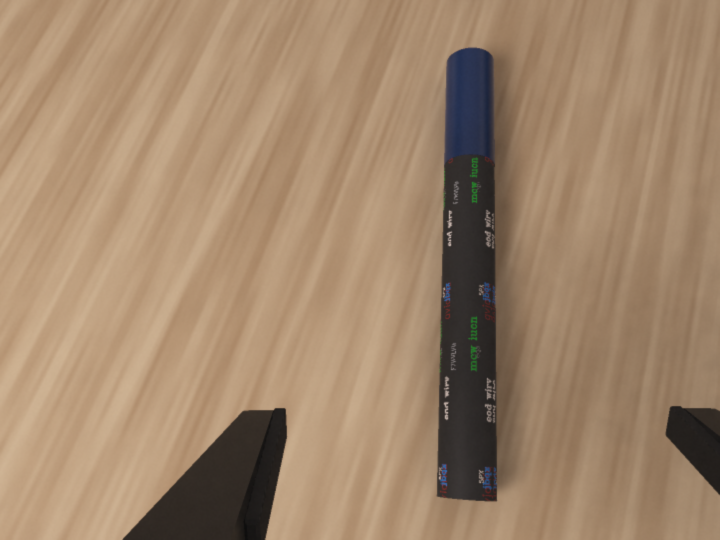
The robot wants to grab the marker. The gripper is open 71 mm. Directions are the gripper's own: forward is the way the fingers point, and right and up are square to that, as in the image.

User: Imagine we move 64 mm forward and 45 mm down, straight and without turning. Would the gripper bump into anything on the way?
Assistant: Yes.

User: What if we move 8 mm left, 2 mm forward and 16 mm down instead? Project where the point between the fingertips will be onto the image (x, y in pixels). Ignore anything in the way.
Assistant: [429, 485]

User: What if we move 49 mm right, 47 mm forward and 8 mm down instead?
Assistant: [623, 354]

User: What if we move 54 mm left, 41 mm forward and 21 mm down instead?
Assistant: [239, 407]

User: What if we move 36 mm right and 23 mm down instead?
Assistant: [651, 521]

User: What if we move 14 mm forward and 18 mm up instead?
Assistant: [467, 305]
